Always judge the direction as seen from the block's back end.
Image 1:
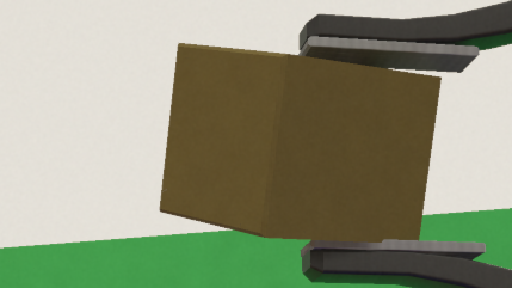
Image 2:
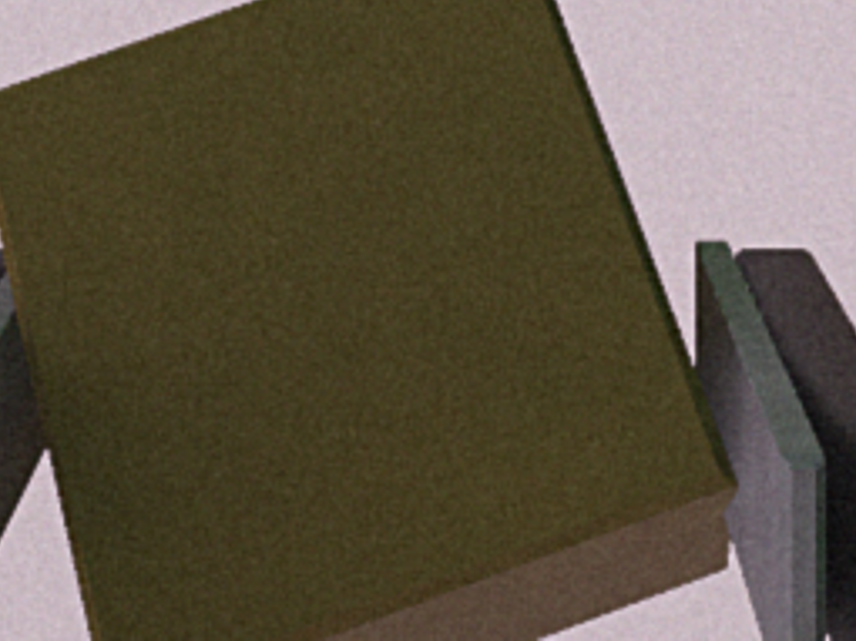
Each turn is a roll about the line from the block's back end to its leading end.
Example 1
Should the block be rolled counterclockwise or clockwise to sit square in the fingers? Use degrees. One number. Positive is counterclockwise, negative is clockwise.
-18

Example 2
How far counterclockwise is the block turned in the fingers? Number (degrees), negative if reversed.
+18
